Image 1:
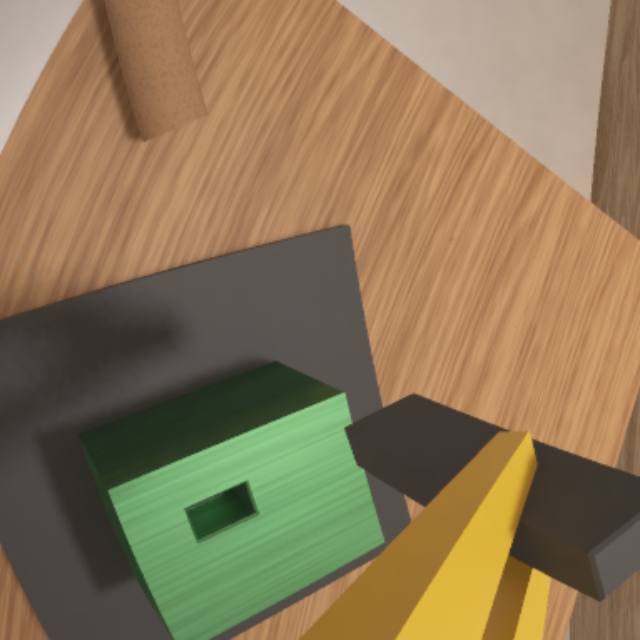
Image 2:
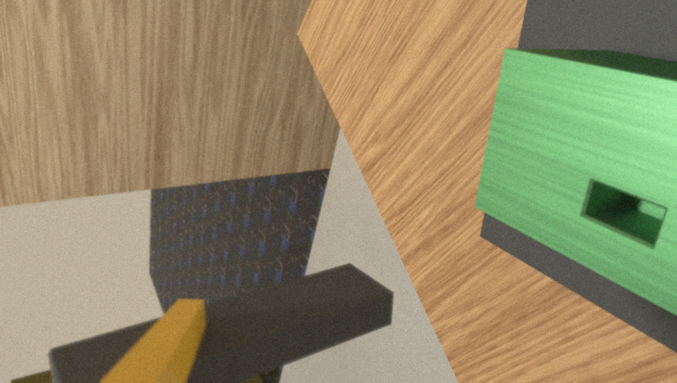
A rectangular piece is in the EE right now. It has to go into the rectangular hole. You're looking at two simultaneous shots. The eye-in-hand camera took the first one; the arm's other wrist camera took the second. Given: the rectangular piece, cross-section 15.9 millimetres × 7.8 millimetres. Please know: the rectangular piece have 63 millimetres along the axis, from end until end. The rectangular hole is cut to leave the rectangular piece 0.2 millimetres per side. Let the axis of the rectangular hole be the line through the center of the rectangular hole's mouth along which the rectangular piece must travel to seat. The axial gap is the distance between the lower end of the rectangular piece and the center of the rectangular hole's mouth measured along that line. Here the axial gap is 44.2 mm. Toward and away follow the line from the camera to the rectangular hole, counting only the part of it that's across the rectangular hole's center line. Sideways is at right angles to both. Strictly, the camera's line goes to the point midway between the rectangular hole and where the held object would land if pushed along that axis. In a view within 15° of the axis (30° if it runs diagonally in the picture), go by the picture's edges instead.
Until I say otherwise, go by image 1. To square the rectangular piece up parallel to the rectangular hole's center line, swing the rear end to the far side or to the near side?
far side
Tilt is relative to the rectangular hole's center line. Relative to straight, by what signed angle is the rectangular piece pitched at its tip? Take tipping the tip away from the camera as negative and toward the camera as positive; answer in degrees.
-3°
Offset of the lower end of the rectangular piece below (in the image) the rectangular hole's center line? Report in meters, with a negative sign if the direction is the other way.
-0.035
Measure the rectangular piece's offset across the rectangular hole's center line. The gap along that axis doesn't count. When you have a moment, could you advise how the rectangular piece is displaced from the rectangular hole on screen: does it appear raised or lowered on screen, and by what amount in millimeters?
Raised, 35 mm
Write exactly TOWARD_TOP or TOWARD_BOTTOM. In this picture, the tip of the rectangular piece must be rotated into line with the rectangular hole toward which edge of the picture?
TOWARD_BOTTOM
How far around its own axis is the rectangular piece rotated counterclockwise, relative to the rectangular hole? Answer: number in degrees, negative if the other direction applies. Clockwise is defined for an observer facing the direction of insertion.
4
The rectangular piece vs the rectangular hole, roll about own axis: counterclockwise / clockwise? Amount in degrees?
4 deg counterclockwise
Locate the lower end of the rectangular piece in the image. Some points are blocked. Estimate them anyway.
(383, 427)
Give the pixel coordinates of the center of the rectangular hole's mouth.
(222, 512)
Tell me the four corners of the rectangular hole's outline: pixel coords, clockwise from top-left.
(187, 510), (246, 483), (256, 513), (199, 540)
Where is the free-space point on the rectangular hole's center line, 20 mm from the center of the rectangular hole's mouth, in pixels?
(255, 544)
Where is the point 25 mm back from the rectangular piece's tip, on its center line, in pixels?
(459, 465)
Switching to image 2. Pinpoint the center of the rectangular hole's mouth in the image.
(620, 212)
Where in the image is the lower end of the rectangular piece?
(371, 291)
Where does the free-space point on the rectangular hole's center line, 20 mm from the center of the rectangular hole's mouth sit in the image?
(560, 227)
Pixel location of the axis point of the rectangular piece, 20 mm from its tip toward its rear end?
(294, 317)
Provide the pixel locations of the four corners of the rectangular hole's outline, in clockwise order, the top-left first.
(591, 181), (663, 209), (651, 245), (582, 214)
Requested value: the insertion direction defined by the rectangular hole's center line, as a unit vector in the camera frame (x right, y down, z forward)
[0.85, -0.12, 0.51]
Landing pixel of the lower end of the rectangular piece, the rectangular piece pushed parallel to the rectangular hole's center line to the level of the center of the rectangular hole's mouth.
(507, 255)
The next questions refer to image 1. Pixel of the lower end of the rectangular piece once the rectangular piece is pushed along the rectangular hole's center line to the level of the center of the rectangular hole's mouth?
(287, 380)
